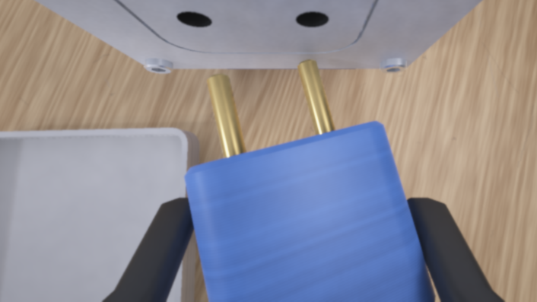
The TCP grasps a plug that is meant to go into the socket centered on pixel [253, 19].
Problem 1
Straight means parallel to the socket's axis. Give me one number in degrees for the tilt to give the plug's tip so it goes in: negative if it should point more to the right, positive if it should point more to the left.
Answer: -15°
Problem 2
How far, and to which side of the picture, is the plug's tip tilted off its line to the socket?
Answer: 15° to the left
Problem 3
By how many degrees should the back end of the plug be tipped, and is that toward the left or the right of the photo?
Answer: 15°, toward the left.
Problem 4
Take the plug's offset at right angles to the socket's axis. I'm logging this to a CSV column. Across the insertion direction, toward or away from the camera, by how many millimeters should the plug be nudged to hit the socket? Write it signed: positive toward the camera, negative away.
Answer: 14.1
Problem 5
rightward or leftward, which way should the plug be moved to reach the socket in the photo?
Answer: leftward
